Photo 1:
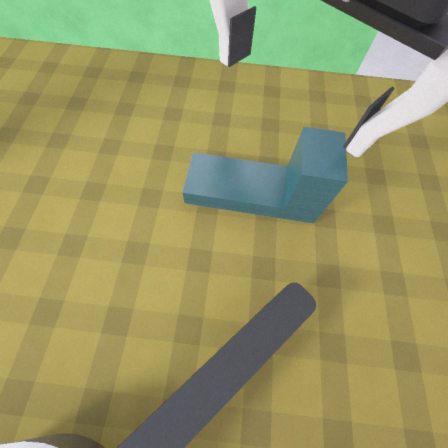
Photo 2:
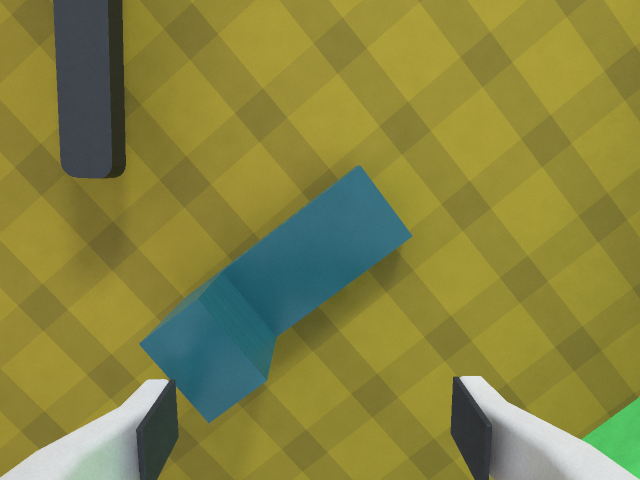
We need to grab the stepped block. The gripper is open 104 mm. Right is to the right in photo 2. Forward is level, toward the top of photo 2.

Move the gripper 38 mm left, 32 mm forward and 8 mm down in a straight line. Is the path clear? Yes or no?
Yes
